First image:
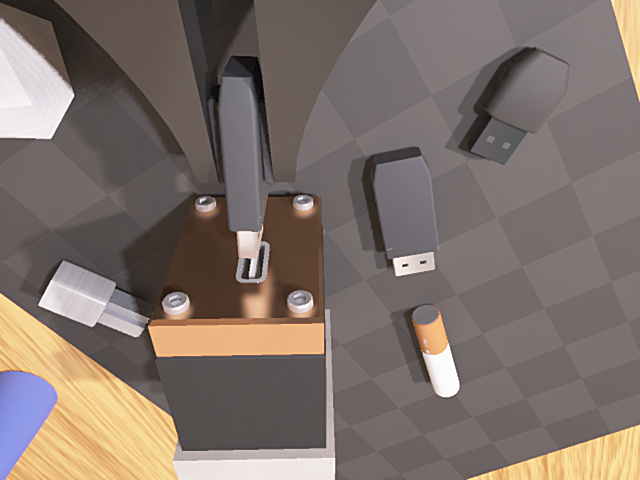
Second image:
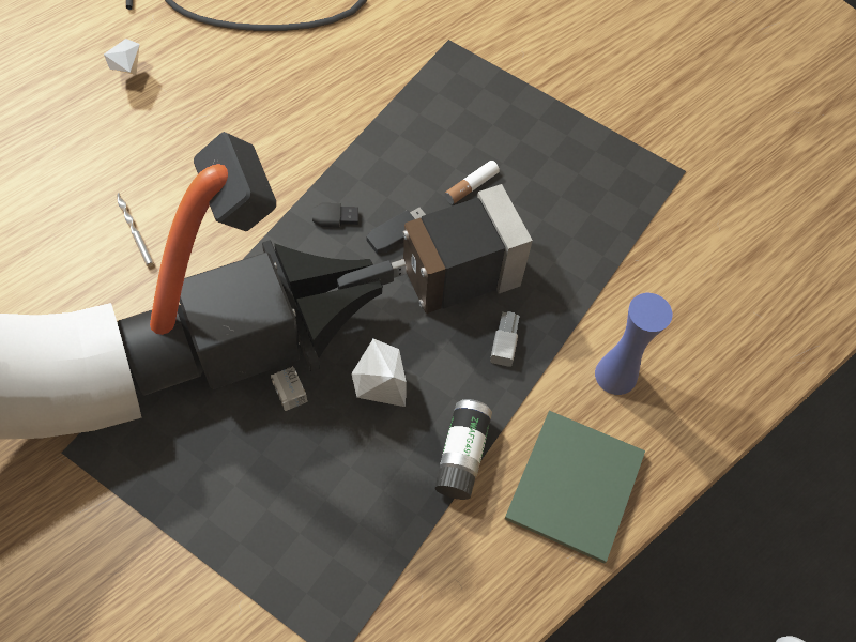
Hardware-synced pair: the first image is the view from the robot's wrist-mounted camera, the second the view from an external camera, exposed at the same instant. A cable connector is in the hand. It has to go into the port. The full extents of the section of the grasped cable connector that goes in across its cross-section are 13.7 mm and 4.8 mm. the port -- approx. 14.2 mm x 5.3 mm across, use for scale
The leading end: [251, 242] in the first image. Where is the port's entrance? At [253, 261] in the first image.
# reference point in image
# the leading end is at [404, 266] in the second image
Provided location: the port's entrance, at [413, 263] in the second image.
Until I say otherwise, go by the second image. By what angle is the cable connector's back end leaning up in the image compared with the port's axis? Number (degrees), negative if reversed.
1
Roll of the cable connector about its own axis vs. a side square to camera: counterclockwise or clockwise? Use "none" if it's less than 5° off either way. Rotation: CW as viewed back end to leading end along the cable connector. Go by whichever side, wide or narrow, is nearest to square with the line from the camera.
counterclockwise
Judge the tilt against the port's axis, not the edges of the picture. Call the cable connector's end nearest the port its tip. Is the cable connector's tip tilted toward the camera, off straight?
Yes.
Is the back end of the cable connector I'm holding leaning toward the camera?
No.
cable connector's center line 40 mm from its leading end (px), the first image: [241, 88]
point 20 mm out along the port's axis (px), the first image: [246, 196]
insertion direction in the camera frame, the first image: [0.00, 0.80, 0.60]
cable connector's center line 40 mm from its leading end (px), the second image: [345, 285]
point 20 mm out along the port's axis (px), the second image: [385, 273]
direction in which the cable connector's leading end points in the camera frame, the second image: [0.93, -0.31, 0.17]
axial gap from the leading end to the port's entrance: 6.2 mm
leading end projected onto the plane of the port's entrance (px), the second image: [413, 263]
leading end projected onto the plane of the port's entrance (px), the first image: [253, 261]
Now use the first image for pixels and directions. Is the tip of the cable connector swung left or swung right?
It's swung left.
